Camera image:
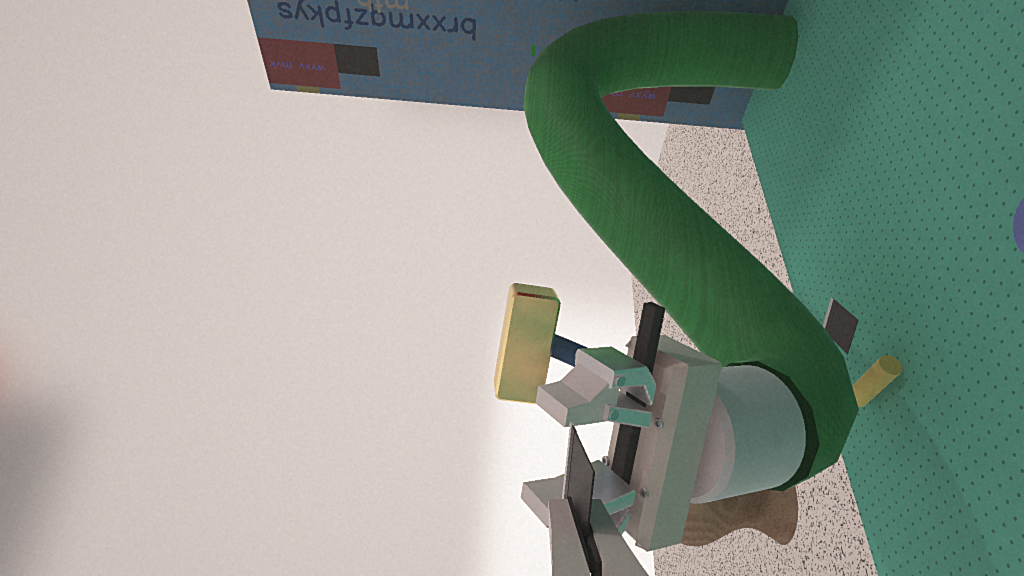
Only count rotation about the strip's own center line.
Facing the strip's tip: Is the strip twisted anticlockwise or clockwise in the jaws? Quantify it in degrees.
6° anticlockwise
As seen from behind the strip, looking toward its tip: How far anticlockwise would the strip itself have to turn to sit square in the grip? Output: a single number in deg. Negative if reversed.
6
